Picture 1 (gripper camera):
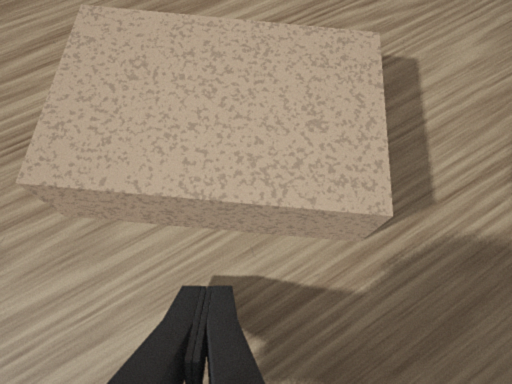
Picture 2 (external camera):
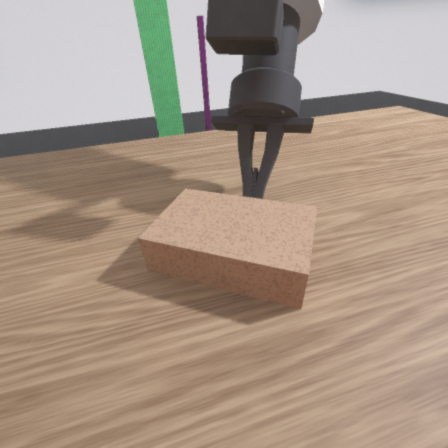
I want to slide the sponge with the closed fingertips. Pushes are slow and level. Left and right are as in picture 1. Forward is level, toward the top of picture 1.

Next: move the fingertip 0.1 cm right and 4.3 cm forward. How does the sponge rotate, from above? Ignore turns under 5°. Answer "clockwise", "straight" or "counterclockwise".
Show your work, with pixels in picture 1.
The push goes from (207, 301) to (217, 173).
In picture 1, it goes mostly up.
The center of mass is at (221, 124). Projected to the push's height, it's at (222, 137).
The push's line passes through the center of mass.
Pushing up, through the center of mass, slides it with almost no turn.
Answer: straight
